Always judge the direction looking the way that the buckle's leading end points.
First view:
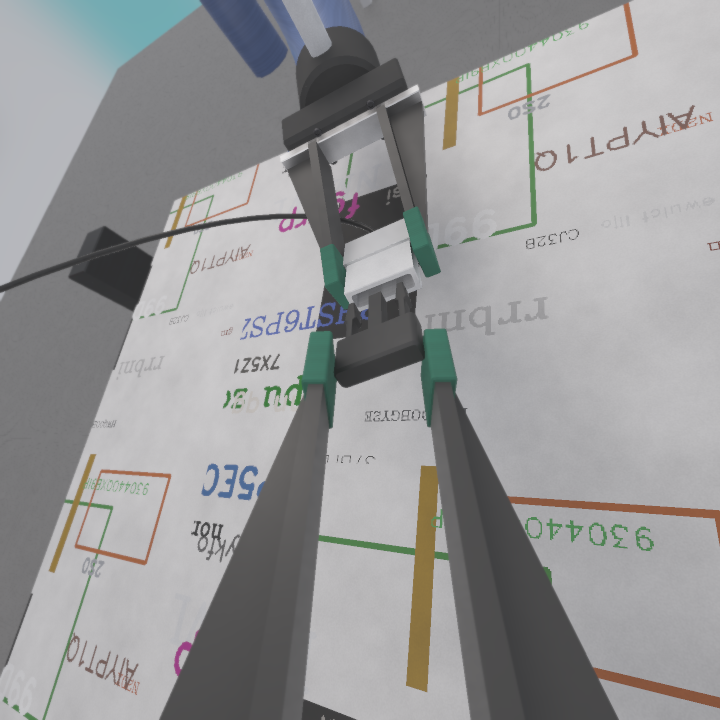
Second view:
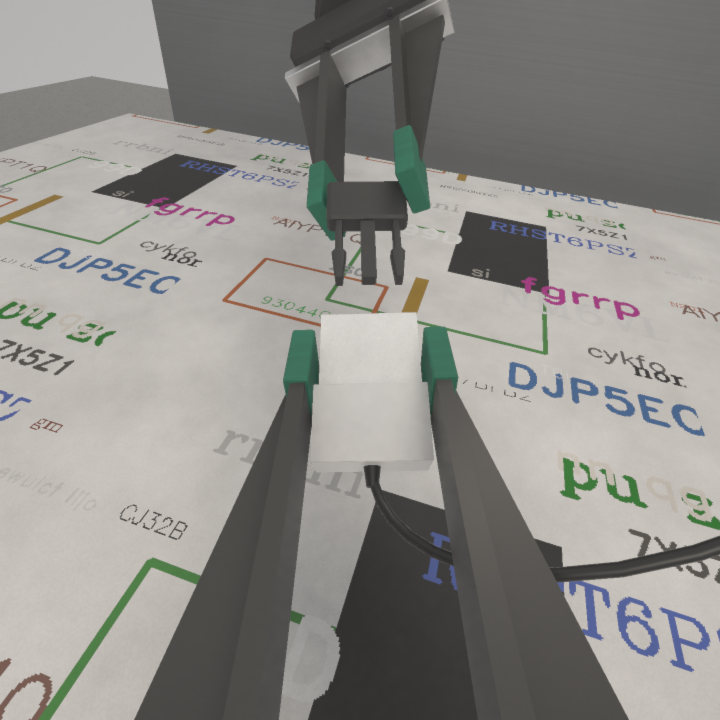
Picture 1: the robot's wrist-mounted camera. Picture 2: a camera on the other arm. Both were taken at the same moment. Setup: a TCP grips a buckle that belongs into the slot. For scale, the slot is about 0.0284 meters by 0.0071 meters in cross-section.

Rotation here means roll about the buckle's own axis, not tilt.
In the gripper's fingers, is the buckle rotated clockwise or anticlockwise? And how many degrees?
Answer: anticlockwise, 24.4°

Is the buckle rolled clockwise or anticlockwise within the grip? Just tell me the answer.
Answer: anticlockwise
